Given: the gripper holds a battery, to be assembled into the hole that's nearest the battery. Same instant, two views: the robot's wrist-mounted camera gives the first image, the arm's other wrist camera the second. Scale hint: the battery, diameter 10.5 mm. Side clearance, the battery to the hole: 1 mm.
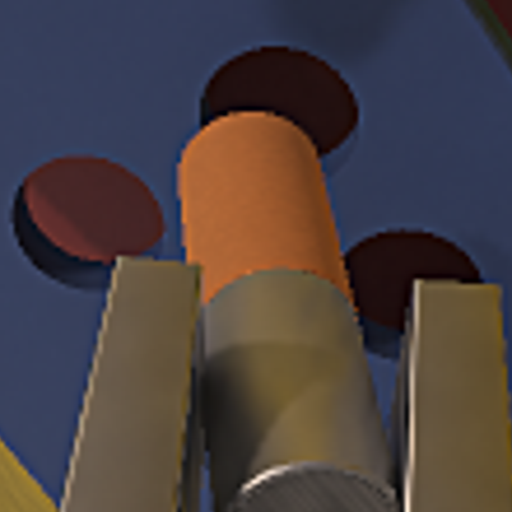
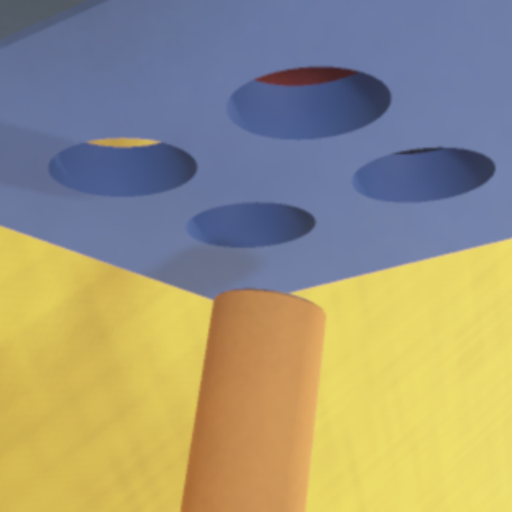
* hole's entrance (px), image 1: [278, 120]
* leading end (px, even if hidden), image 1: [249, 172]
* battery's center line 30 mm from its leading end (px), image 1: [288, 399]
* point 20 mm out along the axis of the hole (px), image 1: [251, 246]
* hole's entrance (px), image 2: [250, 226]
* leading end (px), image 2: [270, 305]
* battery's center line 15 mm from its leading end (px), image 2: [247, 474]
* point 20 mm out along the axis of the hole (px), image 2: [261, 442]
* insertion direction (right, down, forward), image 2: [-0.04, -0.88, 0.47]
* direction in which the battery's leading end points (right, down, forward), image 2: [0.15, -0.87, 0.46]
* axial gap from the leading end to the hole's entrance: 0.80 cm
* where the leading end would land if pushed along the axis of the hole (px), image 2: [265, 223]
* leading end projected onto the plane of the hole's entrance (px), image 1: [260, 126]

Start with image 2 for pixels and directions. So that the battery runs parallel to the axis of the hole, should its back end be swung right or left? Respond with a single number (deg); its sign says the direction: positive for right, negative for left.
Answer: 11

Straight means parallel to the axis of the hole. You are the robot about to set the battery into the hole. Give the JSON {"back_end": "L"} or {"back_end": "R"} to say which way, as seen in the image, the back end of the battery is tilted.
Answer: {"back_end": "L"}

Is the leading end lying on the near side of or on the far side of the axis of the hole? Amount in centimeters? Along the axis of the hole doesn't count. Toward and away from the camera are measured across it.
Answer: near side, 0.06 cm
